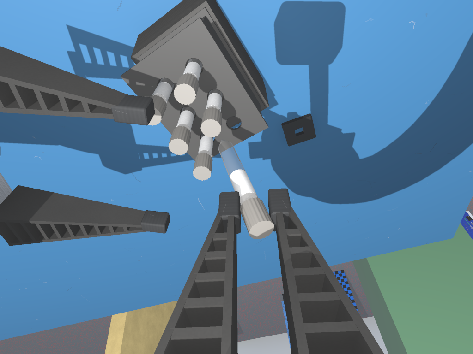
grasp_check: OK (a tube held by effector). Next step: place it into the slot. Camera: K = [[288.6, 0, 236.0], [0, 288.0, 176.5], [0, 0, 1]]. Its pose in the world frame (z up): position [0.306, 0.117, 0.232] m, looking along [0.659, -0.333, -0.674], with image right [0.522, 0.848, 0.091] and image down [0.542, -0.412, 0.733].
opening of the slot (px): (233, 123)
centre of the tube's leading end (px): (222, 140)
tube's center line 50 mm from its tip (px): (248, 200)
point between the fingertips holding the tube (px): (254, 198)
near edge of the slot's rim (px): (234, 116)
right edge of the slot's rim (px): (241, 123)
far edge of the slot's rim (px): (233, 130)
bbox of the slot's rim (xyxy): [226, 116, 241, 130]
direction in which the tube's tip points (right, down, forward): [-0.26, -0.60, 0.76]
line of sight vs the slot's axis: 28 deg
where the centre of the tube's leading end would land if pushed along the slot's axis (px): (224, 118)
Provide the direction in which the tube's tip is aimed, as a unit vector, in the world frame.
[0.04, -0.22, -0.97]
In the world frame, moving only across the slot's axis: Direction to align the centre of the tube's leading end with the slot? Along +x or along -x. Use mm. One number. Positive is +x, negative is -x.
6
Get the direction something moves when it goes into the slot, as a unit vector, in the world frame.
[0.17, 0.00, -0.98]
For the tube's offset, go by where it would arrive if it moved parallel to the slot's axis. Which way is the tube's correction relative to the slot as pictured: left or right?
Right
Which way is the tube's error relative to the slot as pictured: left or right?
Left
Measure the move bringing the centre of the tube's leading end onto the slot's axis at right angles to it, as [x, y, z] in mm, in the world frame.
[5.8, 3.3, 1.0]
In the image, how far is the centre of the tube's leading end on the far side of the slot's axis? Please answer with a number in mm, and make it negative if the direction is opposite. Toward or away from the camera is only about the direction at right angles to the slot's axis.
-3
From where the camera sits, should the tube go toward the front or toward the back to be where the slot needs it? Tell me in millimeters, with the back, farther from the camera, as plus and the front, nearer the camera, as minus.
+3 mm
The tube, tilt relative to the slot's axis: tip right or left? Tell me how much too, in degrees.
left, 15 deg
